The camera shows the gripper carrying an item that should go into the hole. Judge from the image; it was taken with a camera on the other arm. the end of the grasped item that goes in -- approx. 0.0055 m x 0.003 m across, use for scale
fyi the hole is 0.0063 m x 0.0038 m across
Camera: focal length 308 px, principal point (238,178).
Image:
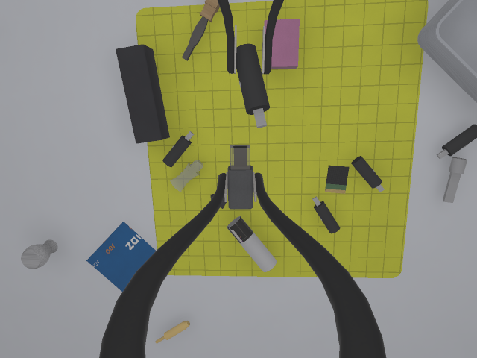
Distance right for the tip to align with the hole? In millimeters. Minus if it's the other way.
-11

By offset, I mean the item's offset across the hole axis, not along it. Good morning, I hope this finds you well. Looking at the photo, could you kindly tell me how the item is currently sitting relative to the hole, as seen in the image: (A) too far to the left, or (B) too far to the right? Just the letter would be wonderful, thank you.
B
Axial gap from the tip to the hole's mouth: 6 mm

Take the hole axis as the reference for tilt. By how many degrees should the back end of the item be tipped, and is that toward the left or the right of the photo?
12°, toward the right.

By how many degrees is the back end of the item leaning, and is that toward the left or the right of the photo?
12°, toward the left.
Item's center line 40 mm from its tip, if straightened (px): (262,47)

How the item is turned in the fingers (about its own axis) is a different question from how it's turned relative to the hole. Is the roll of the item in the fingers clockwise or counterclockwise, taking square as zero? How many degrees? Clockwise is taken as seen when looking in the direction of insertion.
Unclear from this view: probably between 23° clockwise and 24° counterclockwise. I'd look again from closer, or from another side.
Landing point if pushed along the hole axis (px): (261,137)

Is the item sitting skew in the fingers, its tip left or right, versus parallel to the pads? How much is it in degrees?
Right, 13°
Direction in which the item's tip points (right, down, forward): [0.21, 0.97, -0.15]
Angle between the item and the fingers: 25°

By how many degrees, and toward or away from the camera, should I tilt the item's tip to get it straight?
27 degrees, away from the camera.

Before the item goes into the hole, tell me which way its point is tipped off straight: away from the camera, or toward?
Toward

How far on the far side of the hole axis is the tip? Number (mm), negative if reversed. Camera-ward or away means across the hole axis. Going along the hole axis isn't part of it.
22

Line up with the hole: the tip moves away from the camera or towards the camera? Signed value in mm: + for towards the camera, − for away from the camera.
22
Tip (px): (261,126)
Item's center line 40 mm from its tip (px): (246,60)

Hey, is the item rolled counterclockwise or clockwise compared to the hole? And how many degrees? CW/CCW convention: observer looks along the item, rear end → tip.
Hard to tell from this view: probably between 15° clockwise and 32° counterclockwise. I'd look again from closer, or from another side.
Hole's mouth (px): (240,146)
